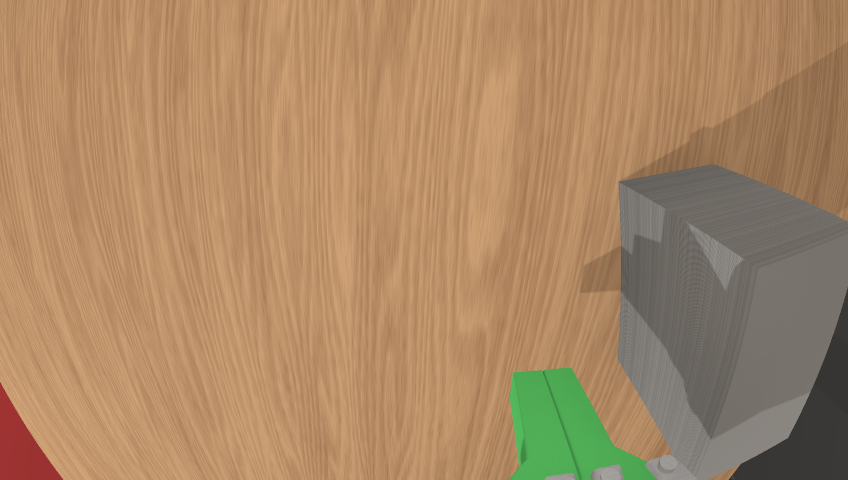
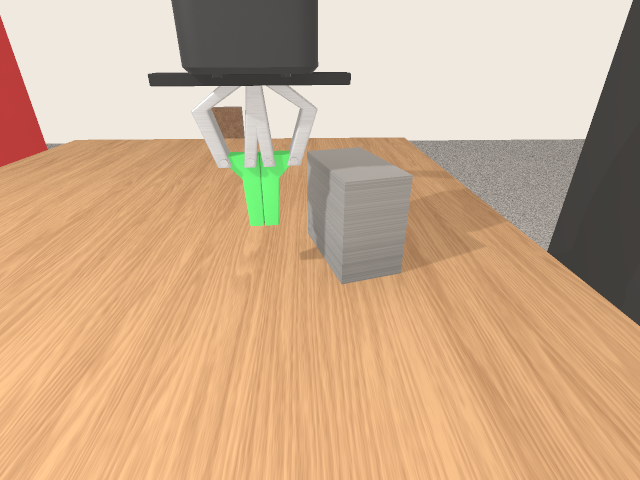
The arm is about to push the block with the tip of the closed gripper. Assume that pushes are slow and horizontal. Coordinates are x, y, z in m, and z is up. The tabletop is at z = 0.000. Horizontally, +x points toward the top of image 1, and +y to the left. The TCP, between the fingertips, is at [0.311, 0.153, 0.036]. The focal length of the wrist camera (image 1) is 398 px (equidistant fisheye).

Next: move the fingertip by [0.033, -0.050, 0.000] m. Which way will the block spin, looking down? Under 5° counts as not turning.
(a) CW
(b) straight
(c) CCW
a

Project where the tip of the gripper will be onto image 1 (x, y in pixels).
[708, 280]

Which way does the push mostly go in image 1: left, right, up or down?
right

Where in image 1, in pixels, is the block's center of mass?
[717, 313]

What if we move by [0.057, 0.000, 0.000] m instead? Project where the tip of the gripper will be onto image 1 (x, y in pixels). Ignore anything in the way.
[571, 196]

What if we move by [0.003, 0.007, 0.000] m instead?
[521, 377]

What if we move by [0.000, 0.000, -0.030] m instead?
[521, 328]
